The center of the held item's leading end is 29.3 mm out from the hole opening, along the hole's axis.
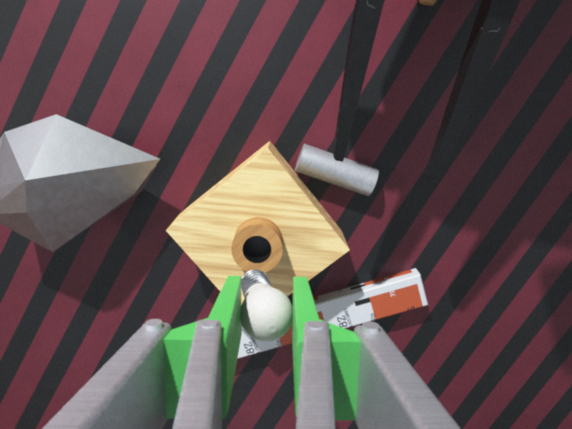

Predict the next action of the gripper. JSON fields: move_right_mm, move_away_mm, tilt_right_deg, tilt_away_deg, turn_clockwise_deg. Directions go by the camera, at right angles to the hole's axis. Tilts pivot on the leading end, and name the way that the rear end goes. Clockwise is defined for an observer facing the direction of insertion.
{"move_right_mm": -0.9, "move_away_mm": -4.0, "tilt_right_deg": -15, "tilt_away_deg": -5, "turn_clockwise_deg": 0}
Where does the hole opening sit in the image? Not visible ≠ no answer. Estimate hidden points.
(257, 249)
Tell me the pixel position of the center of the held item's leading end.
(254, 281)
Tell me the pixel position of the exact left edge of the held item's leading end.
(240, 281)
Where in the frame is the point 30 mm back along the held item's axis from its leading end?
(269, 322)
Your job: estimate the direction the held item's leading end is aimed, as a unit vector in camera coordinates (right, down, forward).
[-0.25, -0.36, 0.90]
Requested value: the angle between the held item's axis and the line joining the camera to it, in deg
31°
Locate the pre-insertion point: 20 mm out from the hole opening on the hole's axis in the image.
(254, 264)
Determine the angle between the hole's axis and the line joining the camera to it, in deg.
19°
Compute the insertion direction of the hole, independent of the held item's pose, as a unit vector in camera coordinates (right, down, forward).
[-0.01, -0.25, 0.97]
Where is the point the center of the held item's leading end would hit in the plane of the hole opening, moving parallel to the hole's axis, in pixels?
(257, 257)
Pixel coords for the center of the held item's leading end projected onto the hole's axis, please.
(253, 272)
